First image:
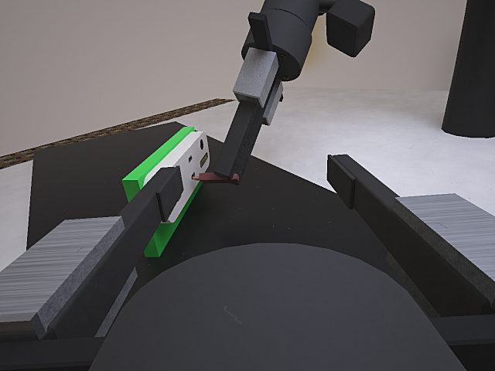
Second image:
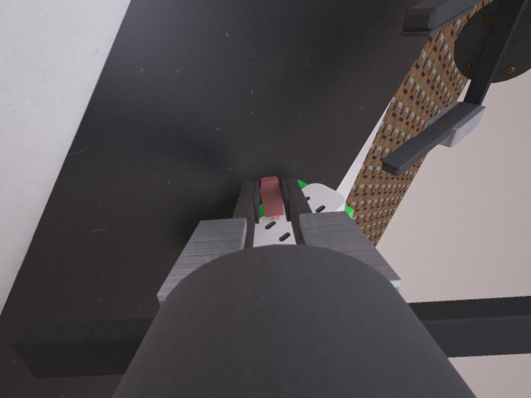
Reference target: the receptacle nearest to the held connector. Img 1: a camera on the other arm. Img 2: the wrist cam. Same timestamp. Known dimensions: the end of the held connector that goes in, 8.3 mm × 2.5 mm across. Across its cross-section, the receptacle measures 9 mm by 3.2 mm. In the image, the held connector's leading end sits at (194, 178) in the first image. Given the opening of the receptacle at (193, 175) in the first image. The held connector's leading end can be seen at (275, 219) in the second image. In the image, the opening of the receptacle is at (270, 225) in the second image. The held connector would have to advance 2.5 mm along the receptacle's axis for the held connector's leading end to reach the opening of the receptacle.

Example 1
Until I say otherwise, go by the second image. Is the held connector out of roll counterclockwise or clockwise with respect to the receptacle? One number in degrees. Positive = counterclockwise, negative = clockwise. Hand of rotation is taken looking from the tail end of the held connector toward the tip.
-38
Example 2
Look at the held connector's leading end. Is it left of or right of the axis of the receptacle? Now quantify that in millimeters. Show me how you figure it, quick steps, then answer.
Tip at (275, 219), receptacle at (270, 225)
Gap along the axis ≈ 2.5 mm
Pushed straight in, it lands at (275, 221)
Its miss has a component of 6.0 px right
Scale that way ≈ 1.24 px/mm
Offset = 6.0 / 1.24 = 4.8 mm
=> Right, 4.8 mm
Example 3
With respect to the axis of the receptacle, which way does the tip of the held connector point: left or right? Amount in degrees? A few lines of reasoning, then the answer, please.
Tip at (275, 219)
30 mm back along its center line: (270, 190)
If it were straight, that would be at (270, 190)
The difference has a component of 0.0 px right
At about 1.4 px/mm, that's 0.0 / 1.4 = 0.0 mm
Its tail end leans asin(0.0 / 30) = 0° that way
=> 0°
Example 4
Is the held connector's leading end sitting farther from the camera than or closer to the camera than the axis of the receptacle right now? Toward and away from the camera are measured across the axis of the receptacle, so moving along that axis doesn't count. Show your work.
The second image: tip at (275, 219), receptacle at (270, 225)
The first image: tip at (194, 178), receptacle at (193, 175)
Let g be the gap along the axis, d the offset away from the second image's camera, and s the offset to the right in the second image
s ≈ 4.9 mm
In the second image it looks 4.0 mm out along the axis: 0.67 g + 0.74 d - 0.02 s = 4.0
In the first image it looks 0.7 mm out along the axis: 0.95 g - 0.04 d - 0.32 s = 0.7
Solving: g = 2.5 mm, d = 3.3 mm
=> Farther
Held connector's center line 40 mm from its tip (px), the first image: (237, 177)
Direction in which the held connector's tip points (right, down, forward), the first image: [-0.99, 0.02, 0.14]
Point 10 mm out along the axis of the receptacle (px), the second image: (268, 216)
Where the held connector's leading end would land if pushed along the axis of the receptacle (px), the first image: (191, 178)
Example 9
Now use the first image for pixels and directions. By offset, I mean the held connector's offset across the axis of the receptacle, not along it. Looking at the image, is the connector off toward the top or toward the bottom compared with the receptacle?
It's off toward the bottom of the image.
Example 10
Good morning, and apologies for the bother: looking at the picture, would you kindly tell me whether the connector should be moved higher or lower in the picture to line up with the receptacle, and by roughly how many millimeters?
Higher, by 2.5 mm
